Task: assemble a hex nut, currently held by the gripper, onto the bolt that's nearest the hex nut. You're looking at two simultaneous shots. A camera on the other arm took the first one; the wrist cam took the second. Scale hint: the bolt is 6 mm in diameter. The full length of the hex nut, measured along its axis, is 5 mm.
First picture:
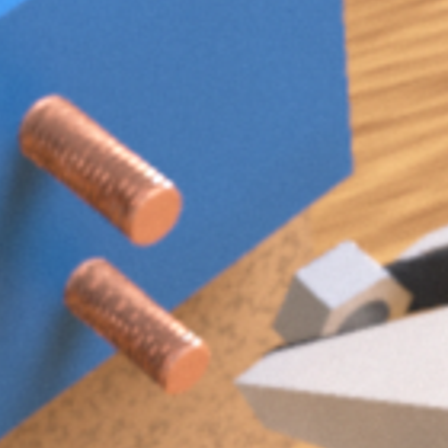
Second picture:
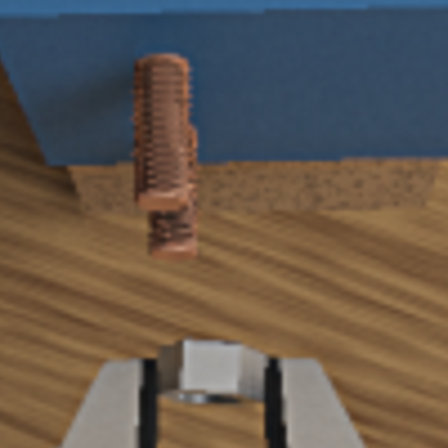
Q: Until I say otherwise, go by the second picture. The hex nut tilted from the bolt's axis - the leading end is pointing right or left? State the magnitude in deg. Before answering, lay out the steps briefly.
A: Leading end at [213, 349]
10 mm back along its center line: [205, 446]
If it were straight, that would be at [214, 447]
The difference has a component of 8.5 px left
At about 9.94 px/mm, that's 8.5 / 9.94 = 0.9 mm
Its tail end leans asin(0.9 / 10) = 5° that way, so its leading end points right
Answer: 5° right

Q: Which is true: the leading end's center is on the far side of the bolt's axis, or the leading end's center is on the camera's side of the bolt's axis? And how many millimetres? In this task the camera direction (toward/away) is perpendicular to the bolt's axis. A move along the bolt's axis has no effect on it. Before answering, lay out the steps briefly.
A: The second picture: leading end at [213, 349], bolt at [162, 203]
The first picture: leading end at [322, 293], bolt at [156, 217]
Let g be the gap along the axis, d the offset away from the second picture's camera, and s the offset to the right in the second picture
s ≈ 5.1 mm
In the second picture it looks 14.8 mm out along the axis: 0.96 g + 0.27 d = 14.8
In the first picture it looks -3.8 mm across the axis (down is positive): 0.47 d - 0.88 s = -3.8
Solving: g = 15.0 mm, d = 1.5 mm
Answer: 1.5 mm to the far side

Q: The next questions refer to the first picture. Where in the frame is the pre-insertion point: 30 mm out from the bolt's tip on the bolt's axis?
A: [406, 421]

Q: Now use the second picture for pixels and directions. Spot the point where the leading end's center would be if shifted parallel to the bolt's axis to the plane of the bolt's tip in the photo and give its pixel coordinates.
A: [211, 207]

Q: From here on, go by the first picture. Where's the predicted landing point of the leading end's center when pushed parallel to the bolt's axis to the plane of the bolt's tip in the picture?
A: [202, 197]

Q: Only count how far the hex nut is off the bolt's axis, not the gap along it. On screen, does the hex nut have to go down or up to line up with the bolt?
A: Down

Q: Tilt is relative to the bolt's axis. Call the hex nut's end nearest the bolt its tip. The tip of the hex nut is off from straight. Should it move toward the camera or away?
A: toward

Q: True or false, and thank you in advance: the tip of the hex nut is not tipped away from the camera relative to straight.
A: False
